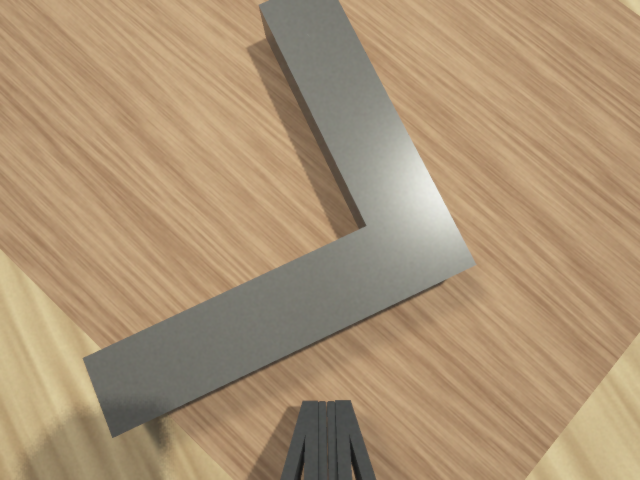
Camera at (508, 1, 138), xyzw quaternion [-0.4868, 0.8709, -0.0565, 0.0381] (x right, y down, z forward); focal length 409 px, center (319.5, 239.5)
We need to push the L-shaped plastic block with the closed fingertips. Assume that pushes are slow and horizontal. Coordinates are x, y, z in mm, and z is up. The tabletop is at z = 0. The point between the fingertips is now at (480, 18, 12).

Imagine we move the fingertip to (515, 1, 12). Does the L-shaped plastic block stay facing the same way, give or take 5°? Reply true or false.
true
